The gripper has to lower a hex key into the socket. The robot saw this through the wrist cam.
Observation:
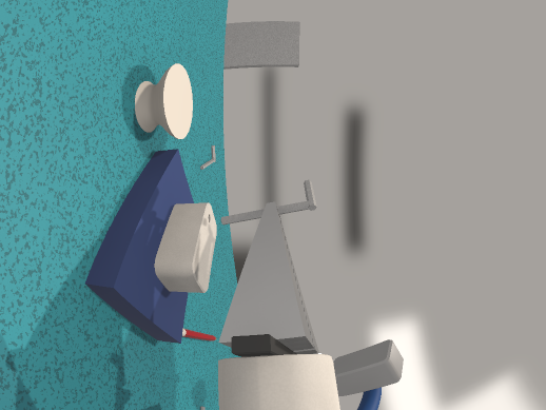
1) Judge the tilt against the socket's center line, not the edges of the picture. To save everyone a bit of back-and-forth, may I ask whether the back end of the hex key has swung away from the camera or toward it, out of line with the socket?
Toward

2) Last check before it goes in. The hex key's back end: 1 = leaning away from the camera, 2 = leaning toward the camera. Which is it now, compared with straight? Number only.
2

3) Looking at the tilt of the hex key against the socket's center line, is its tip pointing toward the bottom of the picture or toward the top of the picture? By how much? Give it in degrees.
9 deg down

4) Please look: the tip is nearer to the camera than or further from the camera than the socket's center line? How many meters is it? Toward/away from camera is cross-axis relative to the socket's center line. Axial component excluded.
Can't tell exactly from this view: somewhere between 0.0120 m nearer and 0.0000 m. A closer look or another angle would help.

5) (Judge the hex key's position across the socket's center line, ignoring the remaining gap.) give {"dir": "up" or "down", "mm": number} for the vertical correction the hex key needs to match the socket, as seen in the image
{"dir": "up", "mm": 2.1}

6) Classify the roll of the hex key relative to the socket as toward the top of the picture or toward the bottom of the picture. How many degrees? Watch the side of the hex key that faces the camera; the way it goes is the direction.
Can't tell exactly from this view: probably between 4 deg up and 54 deg down. A closer look or another angle would help.
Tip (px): x=222, y=221
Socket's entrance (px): x=209, y=218
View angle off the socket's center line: 74 deg
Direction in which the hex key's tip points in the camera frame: [-0.98, 0.18, 0.05]
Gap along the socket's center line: 0.0111 m
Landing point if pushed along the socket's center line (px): x=207, y=221
